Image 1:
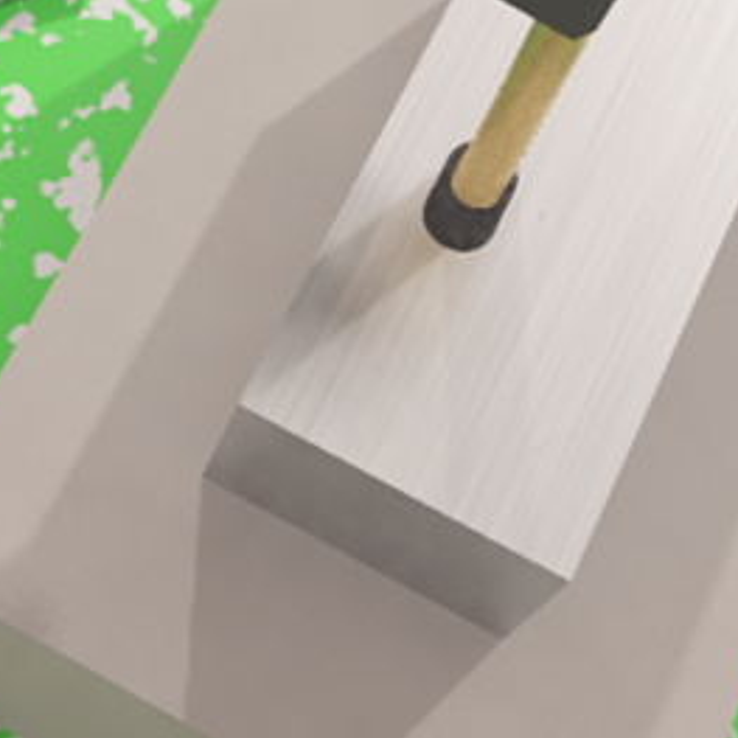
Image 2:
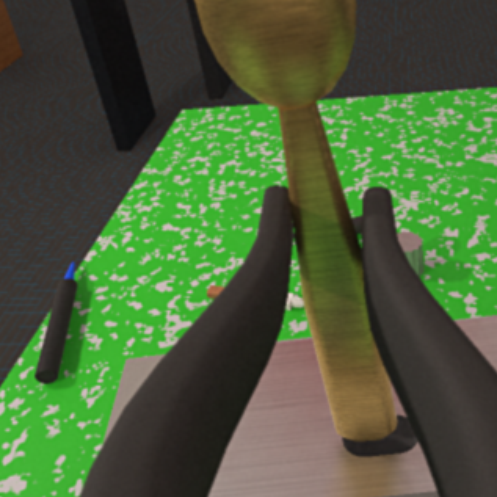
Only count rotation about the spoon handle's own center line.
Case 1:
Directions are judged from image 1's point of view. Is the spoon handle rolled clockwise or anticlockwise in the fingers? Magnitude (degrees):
0°
